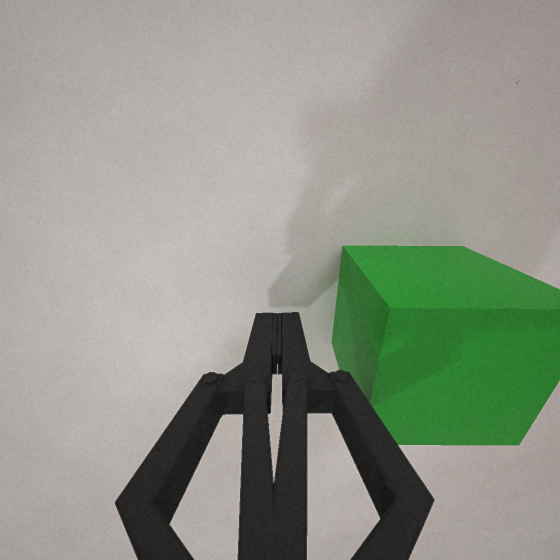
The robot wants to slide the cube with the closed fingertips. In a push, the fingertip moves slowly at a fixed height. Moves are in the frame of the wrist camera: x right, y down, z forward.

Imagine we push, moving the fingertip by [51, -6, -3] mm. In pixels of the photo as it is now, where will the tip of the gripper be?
[379, 310]

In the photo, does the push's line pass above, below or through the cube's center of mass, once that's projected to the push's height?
Through it

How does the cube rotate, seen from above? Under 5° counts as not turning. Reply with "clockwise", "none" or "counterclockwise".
none

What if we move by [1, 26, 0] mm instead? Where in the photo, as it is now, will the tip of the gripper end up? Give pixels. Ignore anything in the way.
[280, 373]

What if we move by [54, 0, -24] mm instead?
[406, 331]
